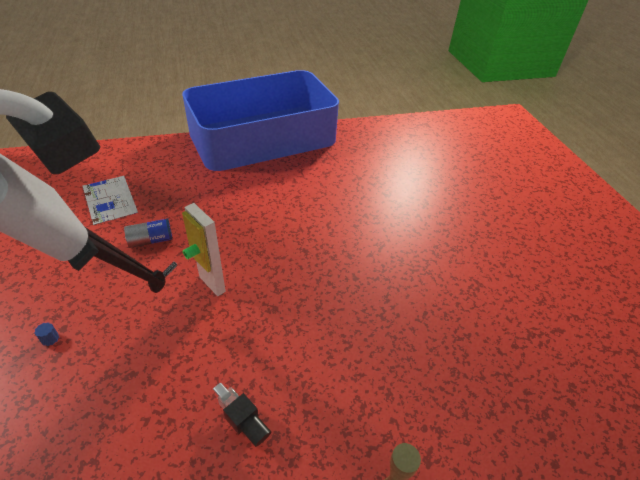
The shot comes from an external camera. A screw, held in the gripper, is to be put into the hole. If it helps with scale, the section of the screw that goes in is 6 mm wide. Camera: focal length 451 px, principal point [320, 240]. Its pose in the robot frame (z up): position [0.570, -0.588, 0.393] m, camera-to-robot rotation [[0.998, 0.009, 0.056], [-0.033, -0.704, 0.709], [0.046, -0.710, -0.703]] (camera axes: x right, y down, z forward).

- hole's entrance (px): [185, 254]
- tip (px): [175, 263]
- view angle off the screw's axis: 65°
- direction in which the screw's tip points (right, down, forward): [0.46, -0.62, 0.63]
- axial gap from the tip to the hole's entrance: 11.7 mm
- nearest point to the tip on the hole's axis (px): [174, 260]
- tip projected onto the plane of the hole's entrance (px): [185, 258]
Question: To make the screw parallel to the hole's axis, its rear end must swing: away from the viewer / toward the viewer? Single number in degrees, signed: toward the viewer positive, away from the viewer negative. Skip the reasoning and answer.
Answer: -13
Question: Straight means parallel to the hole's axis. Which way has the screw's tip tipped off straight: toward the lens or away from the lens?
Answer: Away from the lens, by 13°.
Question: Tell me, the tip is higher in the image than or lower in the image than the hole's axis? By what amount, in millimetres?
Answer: 2.9 mm lower
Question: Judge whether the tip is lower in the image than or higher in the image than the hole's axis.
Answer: lower
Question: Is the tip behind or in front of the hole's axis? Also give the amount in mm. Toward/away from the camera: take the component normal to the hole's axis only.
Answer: Can't tell exactly from this view: somewhere between 7.0 mm in front and 8.0 mm behind. A closer look or another angle would help.
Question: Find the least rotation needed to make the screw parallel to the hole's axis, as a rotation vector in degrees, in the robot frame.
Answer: [-1, 1, -20]
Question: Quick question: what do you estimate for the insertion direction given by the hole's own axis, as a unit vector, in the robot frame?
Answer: [0.76, 0.65, 0.00]
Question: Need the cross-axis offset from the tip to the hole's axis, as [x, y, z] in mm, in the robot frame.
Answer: [0.2, -0.2, 4.6]
